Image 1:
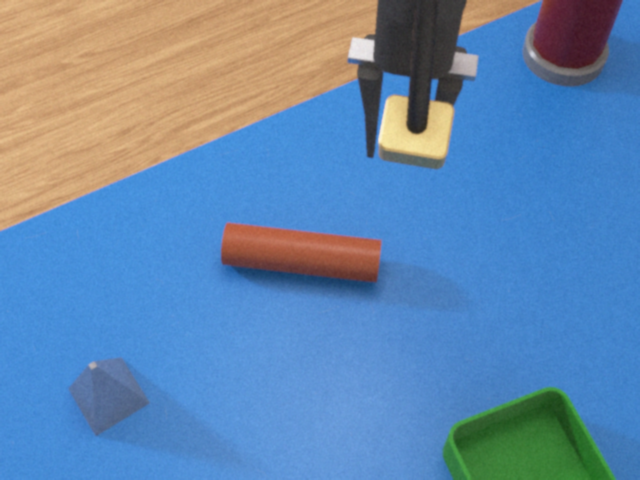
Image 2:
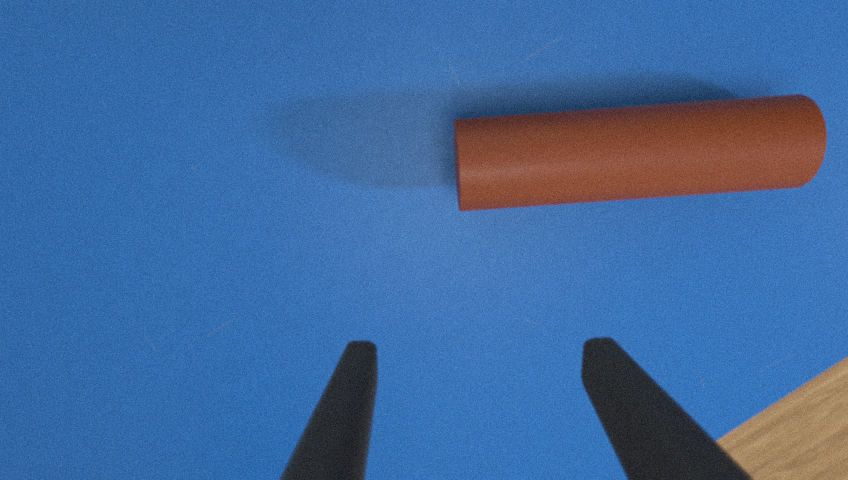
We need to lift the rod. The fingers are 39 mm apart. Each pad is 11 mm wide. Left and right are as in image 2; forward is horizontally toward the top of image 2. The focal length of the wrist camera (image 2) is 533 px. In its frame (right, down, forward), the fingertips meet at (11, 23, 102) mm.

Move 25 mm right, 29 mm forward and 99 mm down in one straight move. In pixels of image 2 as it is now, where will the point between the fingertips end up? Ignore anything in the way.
(523, 145)

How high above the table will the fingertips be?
59 mm

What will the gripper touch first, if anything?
Nothing
